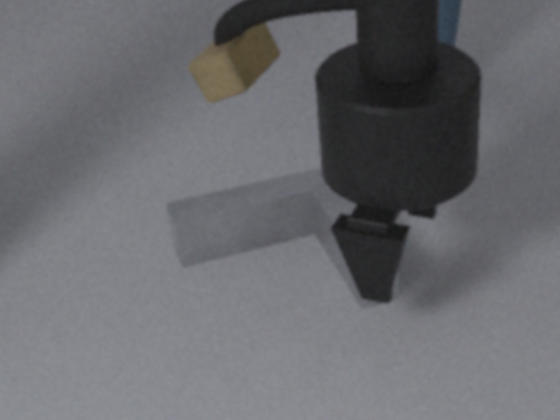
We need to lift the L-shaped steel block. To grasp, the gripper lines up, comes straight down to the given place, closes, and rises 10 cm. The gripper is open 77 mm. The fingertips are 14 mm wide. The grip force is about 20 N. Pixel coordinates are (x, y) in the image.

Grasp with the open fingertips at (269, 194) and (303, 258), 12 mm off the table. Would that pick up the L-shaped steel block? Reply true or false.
true
